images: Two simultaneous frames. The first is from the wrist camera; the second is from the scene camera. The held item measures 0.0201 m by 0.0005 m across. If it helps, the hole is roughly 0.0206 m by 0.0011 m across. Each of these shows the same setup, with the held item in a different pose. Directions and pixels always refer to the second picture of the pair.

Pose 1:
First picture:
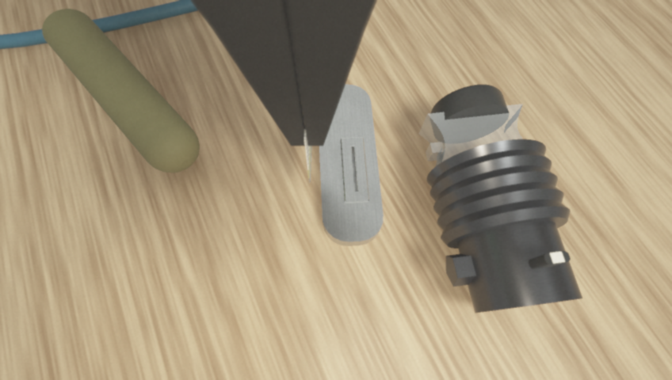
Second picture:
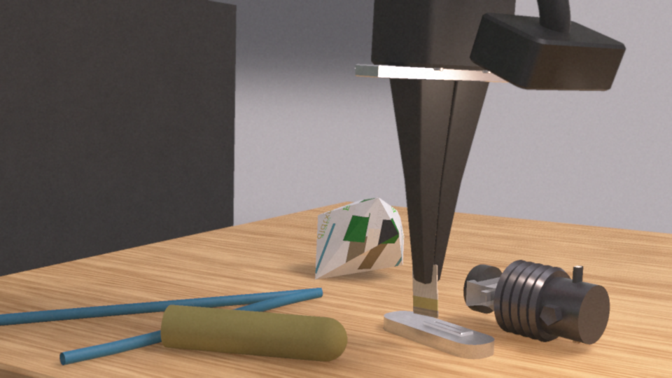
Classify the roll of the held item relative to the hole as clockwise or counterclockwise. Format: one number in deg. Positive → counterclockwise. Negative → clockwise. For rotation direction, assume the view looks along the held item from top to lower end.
-3
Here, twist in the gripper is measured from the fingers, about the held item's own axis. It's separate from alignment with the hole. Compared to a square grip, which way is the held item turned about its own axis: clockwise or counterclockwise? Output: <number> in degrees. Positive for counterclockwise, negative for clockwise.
0
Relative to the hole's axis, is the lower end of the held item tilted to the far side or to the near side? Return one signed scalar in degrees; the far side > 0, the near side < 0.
-4
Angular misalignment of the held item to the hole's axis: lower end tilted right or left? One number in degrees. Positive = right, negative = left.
4
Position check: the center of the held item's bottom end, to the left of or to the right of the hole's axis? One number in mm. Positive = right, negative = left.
-12.4
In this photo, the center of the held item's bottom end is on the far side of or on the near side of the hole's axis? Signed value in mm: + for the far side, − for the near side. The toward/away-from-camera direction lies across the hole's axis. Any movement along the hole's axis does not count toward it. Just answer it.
-12.9
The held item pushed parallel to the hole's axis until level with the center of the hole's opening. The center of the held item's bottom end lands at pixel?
(425, 330)

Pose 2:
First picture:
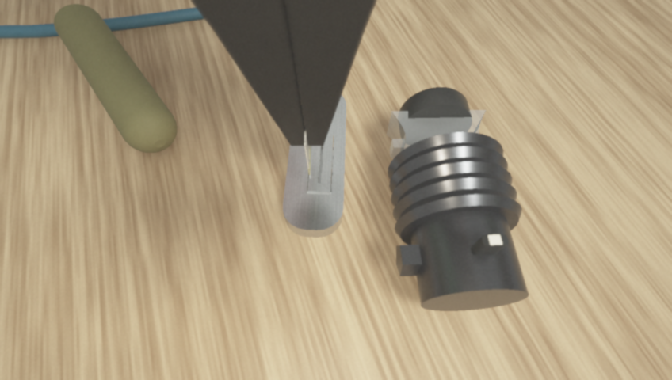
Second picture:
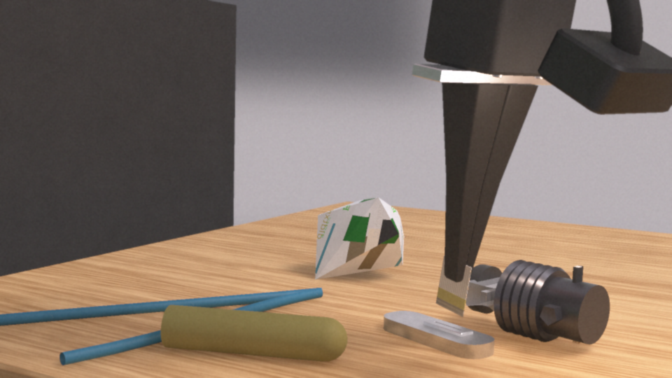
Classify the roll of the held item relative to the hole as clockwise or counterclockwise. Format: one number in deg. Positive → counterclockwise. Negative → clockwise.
2
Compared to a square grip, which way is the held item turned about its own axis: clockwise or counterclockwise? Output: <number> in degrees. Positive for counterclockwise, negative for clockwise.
0
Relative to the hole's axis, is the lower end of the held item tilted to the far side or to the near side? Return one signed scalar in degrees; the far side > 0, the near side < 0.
7
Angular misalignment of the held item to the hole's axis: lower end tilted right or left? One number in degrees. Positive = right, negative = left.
-7
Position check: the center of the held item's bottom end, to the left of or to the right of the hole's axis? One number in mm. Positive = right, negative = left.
0.3
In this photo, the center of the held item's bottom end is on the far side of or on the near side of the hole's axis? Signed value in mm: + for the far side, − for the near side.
-5.3
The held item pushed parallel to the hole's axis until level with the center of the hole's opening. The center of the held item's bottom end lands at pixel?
(448, 328)

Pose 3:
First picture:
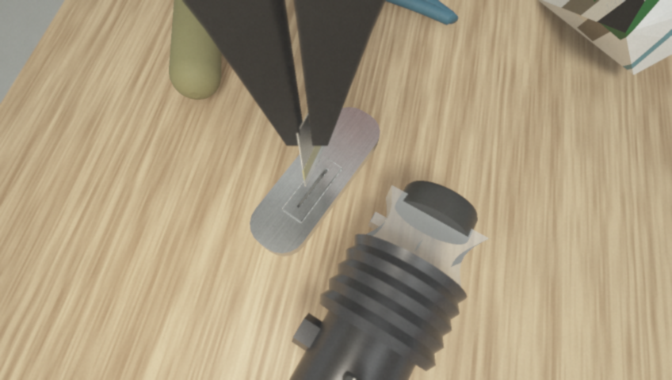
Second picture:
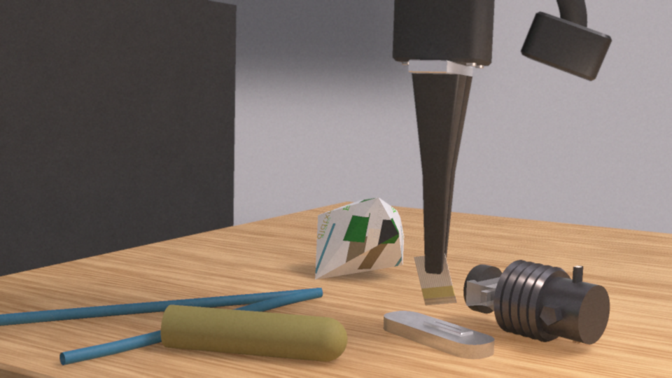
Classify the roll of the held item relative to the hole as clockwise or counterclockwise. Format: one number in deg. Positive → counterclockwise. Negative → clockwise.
16
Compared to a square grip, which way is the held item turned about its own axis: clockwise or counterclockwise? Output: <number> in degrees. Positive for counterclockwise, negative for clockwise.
-19
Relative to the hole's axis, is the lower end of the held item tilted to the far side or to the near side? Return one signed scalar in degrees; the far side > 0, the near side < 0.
-1
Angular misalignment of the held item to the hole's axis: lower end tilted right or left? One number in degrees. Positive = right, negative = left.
16
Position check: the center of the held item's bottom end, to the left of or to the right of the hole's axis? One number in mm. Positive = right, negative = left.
-4.5
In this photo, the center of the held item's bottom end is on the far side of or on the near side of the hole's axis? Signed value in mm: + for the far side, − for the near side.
2.0
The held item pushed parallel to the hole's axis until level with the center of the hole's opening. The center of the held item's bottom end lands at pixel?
(439, 324)

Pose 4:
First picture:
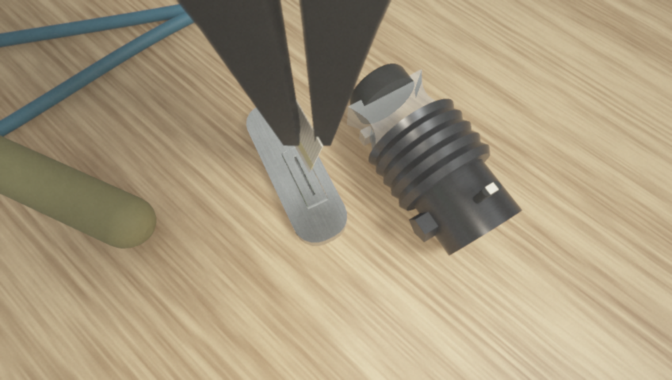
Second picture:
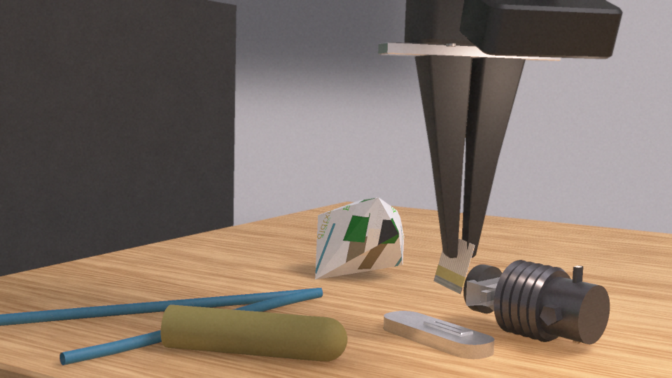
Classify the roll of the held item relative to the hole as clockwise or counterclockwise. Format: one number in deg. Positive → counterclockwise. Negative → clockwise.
4
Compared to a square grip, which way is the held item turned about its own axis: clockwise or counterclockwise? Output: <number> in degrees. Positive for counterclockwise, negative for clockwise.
30
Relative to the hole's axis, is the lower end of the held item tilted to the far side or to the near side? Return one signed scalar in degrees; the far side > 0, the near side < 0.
1
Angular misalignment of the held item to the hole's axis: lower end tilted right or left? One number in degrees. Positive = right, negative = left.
-13
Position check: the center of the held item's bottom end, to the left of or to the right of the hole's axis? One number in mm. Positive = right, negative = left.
-1.5
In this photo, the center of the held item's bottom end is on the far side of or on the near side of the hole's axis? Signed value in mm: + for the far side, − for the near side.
1.3
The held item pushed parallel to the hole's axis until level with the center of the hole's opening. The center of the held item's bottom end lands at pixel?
(445, 324)

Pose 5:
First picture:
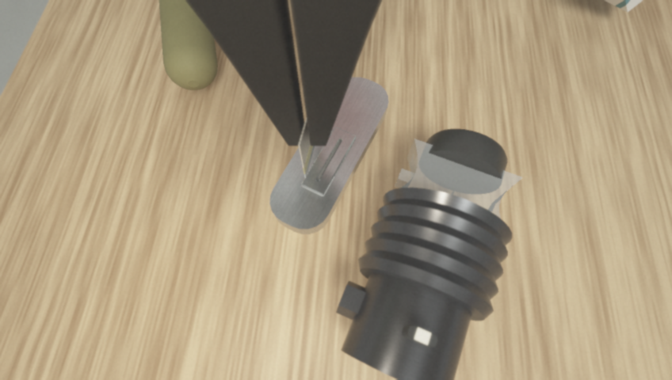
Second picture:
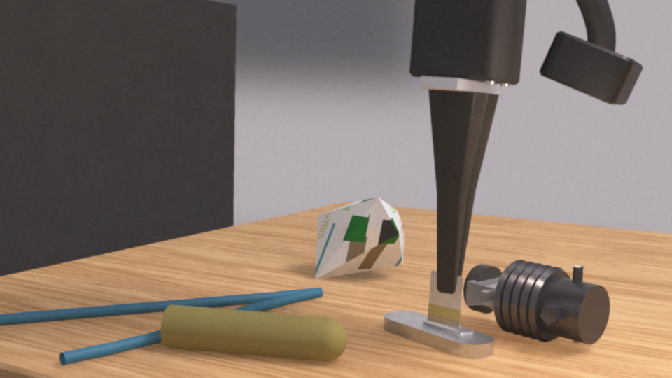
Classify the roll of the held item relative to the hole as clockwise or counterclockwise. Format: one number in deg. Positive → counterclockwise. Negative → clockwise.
14
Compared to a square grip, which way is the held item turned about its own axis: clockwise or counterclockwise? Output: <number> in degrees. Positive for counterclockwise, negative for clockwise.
-13
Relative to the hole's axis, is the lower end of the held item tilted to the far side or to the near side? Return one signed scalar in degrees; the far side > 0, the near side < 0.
-1
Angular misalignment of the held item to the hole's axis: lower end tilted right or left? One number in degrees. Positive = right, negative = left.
-2
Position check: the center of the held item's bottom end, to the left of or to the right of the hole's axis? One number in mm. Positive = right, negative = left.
-2.6
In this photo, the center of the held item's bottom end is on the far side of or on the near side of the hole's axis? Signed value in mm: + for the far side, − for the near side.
-6.5
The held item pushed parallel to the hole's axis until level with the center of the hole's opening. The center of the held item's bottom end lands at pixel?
(442, 328)

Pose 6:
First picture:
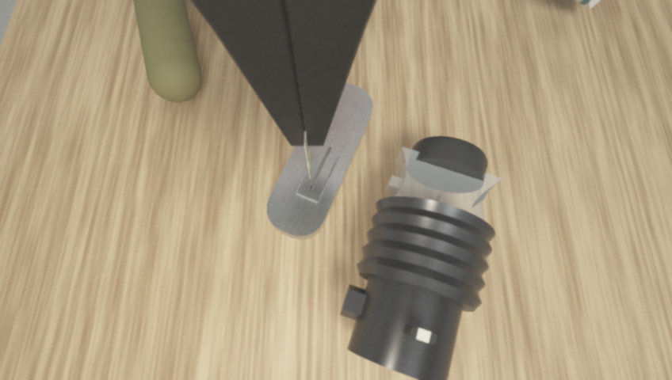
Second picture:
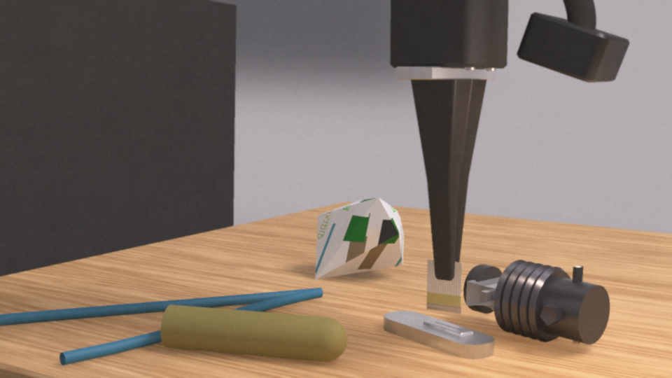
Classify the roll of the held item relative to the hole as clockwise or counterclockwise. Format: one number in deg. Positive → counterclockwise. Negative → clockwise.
23
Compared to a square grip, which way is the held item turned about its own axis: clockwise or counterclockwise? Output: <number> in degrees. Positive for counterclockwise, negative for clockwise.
0
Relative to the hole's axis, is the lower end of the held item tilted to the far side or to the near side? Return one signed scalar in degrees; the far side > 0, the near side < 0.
1
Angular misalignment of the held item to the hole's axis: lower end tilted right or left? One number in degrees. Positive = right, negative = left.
1
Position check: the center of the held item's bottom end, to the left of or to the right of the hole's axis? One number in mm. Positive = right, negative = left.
-2.7
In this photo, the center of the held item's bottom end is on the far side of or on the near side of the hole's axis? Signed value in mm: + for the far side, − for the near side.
-3.2
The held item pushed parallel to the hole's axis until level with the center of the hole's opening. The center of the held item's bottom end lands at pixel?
(442, 326)
